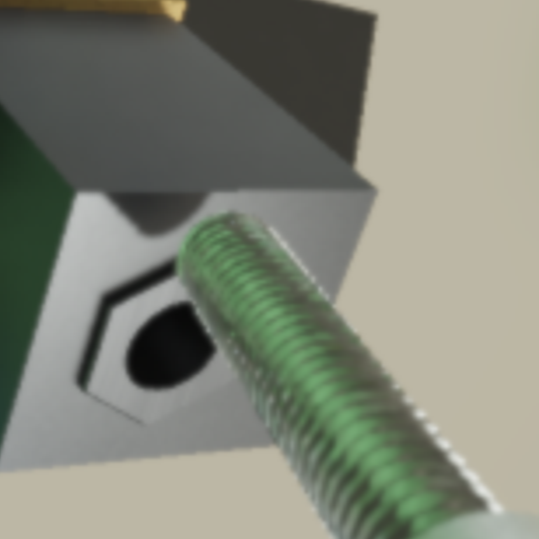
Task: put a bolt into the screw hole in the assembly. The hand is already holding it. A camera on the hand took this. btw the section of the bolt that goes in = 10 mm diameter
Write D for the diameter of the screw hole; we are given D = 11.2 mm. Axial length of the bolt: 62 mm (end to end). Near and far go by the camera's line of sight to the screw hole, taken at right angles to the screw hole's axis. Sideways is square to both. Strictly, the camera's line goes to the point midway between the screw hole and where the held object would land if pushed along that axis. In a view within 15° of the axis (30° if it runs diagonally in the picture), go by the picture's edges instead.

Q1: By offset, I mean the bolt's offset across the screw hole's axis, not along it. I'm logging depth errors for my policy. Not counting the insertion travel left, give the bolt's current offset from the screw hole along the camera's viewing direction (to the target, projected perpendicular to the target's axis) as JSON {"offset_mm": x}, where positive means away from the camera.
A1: {"offset_mm": -9.7}

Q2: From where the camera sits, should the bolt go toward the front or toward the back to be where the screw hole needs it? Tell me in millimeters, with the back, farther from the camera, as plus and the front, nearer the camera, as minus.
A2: +9.7 mm

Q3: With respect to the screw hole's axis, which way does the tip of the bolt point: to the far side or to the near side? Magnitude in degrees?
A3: far side, 23.0 deg

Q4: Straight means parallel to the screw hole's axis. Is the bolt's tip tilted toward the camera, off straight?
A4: No.

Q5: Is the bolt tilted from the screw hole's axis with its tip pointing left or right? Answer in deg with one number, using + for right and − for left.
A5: +5.1

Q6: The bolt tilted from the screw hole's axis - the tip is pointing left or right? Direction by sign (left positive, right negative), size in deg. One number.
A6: -5.1

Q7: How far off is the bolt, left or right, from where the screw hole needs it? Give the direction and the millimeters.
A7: 9.4 mm right
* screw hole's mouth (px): (174, 346)
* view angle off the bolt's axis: 27.0 deg
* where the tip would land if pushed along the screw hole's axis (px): (202, 232)
